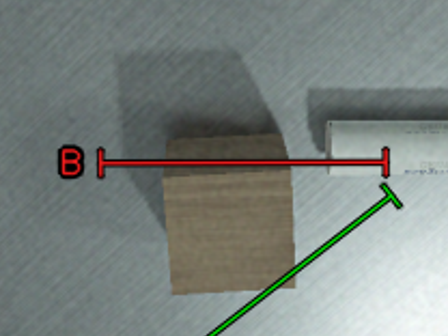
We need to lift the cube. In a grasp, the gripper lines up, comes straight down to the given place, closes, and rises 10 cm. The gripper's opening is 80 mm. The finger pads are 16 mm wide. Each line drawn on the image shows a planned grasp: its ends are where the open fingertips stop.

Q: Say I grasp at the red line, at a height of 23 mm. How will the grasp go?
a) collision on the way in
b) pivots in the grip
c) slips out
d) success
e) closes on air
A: d
